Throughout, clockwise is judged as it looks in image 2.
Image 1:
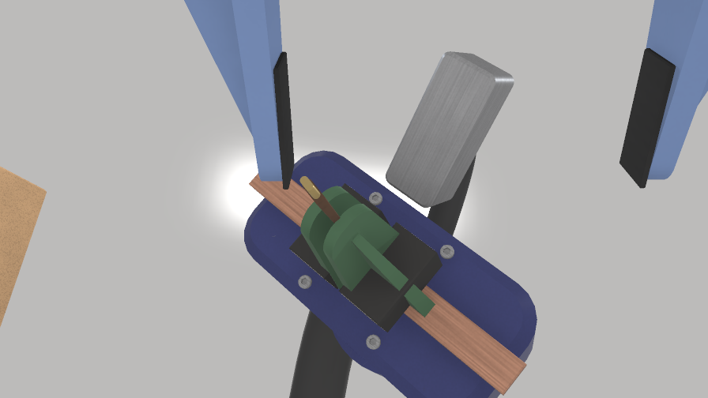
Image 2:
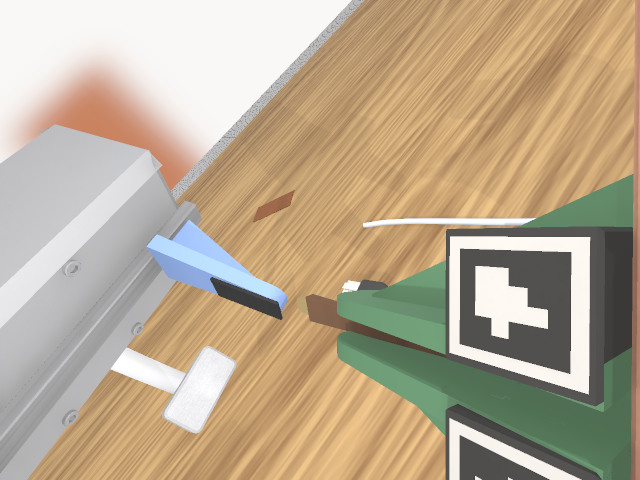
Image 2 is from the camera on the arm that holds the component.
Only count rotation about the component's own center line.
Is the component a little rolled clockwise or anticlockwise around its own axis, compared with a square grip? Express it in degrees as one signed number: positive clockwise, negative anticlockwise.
-12.0
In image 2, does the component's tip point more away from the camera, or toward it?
Away
